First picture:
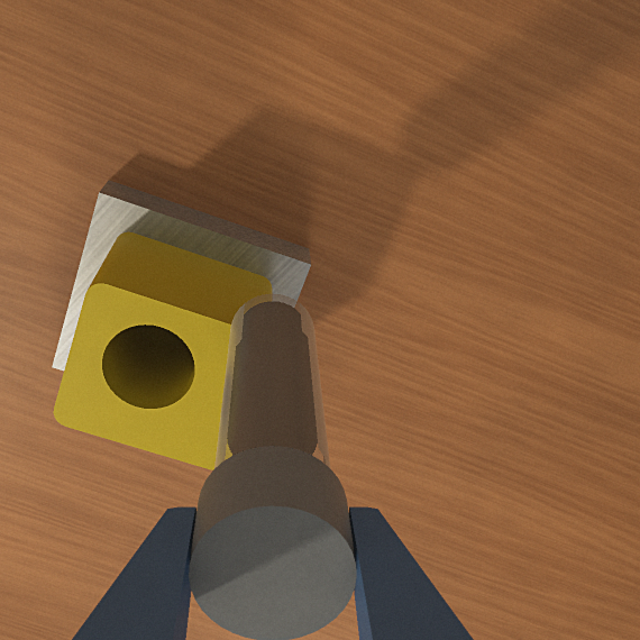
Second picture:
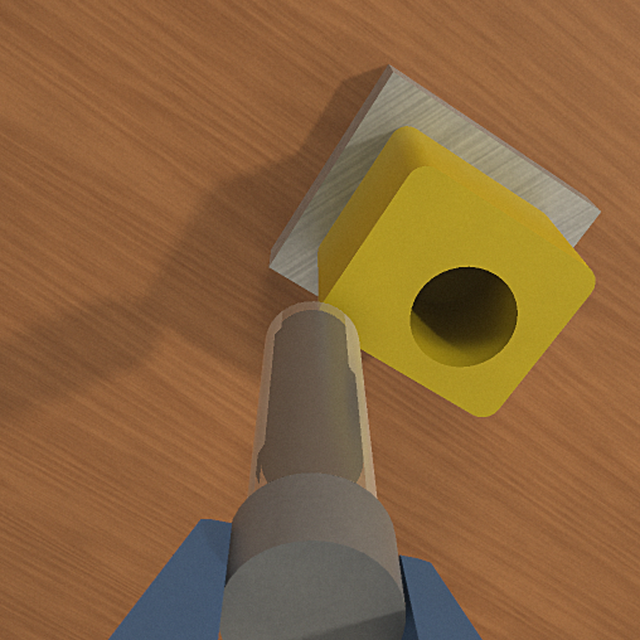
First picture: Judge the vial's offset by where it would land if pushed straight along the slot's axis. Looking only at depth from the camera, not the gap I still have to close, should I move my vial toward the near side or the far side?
Toward the far side.

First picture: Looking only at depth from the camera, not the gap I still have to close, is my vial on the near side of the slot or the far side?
It's on the near side.

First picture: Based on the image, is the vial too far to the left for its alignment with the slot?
No
